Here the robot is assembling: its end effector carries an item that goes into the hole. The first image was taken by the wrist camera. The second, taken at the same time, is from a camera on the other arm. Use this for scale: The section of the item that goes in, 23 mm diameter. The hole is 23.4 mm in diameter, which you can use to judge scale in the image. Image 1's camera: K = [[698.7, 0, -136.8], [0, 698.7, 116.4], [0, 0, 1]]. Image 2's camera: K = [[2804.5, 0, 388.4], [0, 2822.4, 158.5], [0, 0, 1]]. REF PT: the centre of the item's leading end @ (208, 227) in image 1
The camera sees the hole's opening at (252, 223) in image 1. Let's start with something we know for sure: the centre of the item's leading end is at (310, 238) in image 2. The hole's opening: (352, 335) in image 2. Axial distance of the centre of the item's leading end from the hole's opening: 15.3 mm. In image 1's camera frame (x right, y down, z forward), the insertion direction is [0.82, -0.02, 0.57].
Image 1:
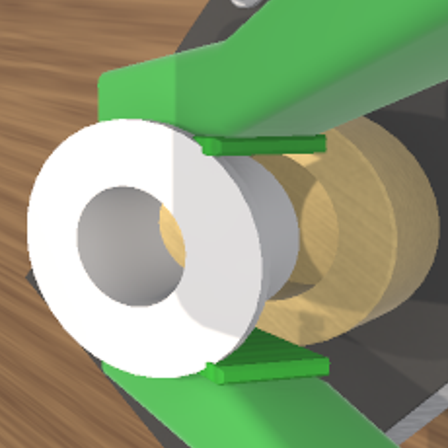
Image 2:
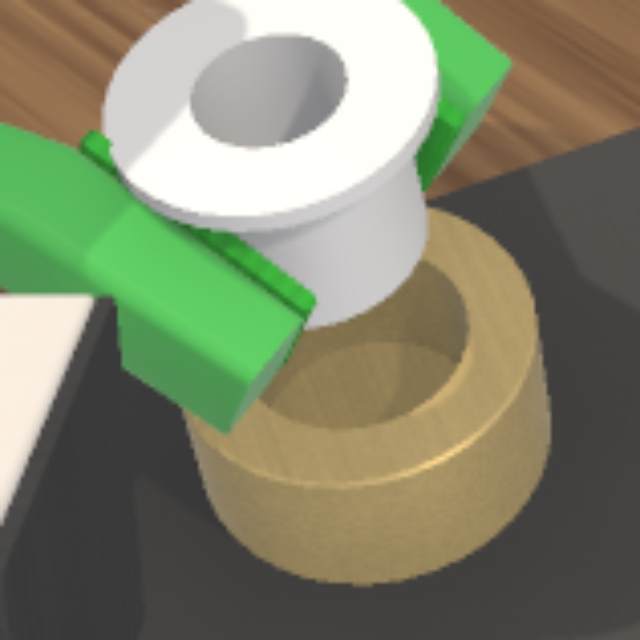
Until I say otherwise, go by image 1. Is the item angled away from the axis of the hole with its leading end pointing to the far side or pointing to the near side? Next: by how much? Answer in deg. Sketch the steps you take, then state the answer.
Leading end at (208, 227)
20 mm back along its center line: (127, 246)
If it were straight, that would be at (121, 245)
The difference has a component of 5.7 px to the near side
At about 6.9 px/mm, that's 5.7 / 6.9 = 0.8 mm
Its back end leans asin(0.8 / 20) = 2° that way, so its leading end points to the far side
Answer: far side, 2 degrees
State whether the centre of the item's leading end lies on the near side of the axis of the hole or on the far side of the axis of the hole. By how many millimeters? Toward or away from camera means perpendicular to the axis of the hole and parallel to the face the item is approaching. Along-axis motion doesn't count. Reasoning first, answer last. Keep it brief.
Image 1: leading end at (208, 227), hole at (252, 223)
Image 2: leading end at (310, 238), hole at (352, 335)
Let g be the gap along the axis, d the offset away from image 1's camera, and s the offset downward in image 1
s ≈ -0.8 mm
In image 1 it looks 5.4 mm out along the axis: 0.46 g + 0.89 d + 0.01 s = 5.4
In image 2 it looks 10.0 mm out along the axis: 0.65 g - 0.32 d + 0.69 s = 10.0
Solving: g = 15.3 mm, d = -1.8 mm
Answer: near side, 1.8 mm
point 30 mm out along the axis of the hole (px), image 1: (136, 248)
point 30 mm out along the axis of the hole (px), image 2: (306, 128)
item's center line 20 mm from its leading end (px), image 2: (268, 90)
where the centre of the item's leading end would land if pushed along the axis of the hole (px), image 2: (333, 339)
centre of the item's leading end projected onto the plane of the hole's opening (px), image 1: (262, 215)
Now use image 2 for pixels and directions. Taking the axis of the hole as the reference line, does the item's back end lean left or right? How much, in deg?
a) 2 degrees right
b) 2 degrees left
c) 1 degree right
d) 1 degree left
b
